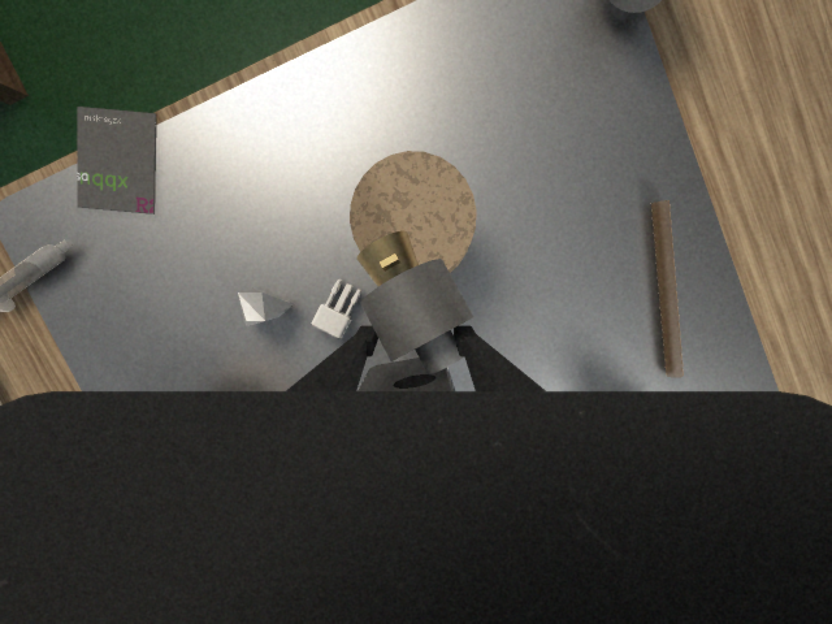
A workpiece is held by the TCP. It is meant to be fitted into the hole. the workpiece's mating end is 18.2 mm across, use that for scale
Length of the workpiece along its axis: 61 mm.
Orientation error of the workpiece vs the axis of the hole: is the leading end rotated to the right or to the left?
right

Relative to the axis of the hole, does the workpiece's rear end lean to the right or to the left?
left

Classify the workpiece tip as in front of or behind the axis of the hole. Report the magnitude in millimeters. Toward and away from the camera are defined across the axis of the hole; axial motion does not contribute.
behind, 0.6 mm

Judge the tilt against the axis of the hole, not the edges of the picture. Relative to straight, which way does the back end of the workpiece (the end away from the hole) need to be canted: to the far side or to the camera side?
Camera side

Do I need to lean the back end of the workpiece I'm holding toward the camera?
Yes.

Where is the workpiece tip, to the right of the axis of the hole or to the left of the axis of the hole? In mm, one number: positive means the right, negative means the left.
15.3

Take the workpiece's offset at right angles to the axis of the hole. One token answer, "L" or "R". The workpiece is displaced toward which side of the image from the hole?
R

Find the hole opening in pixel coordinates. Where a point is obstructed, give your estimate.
(414, 381)

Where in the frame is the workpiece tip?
(446, 365)

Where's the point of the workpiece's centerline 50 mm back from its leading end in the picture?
(394, 268)

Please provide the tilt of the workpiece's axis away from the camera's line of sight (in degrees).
85.7 deg

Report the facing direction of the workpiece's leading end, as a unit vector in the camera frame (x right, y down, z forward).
[0.47, 0.88, -0.09]

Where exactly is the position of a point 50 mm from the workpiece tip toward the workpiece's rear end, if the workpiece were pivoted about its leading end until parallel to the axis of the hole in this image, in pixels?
(426, 253)

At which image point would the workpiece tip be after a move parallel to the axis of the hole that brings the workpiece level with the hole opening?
(448, 374)
